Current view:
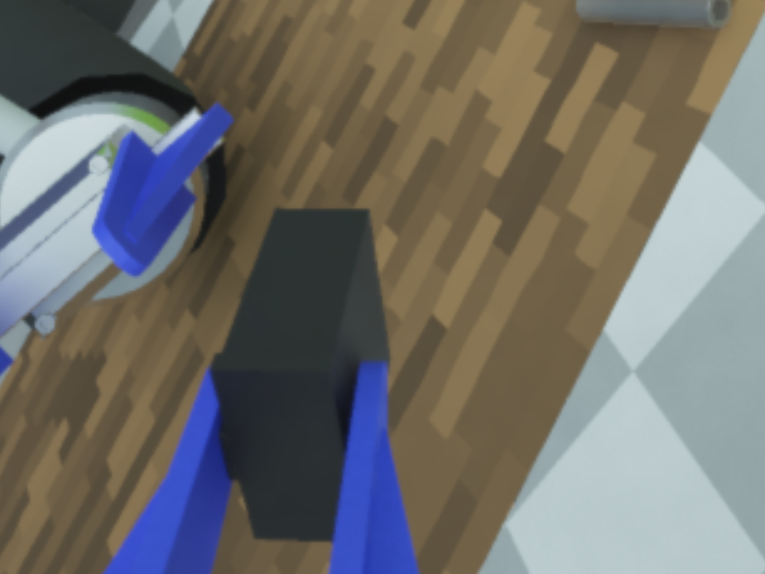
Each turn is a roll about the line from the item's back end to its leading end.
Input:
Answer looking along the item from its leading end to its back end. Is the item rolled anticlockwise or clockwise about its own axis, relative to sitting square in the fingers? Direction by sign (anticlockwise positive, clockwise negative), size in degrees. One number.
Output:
-4
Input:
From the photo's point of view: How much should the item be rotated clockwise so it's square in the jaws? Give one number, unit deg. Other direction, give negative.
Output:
4
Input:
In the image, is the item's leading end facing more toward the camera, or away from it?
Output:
away
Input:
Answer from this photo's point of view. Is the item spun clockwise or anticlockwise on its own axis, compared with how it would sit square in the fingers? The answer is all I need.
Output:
anticlockwise
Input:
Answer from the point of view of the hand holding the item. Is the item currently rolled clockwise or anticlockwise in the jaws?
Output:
anticlockwise
